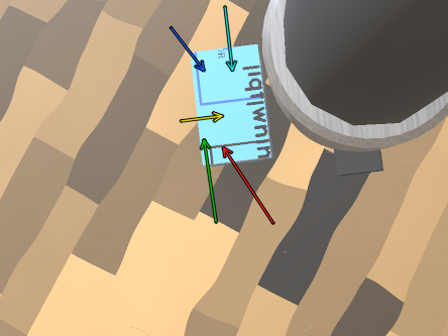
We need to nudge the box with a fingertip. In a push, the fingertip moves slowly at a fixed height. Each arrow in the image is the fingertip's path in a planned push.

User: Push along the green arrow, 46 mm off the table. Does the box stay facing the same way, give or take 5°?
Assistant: No
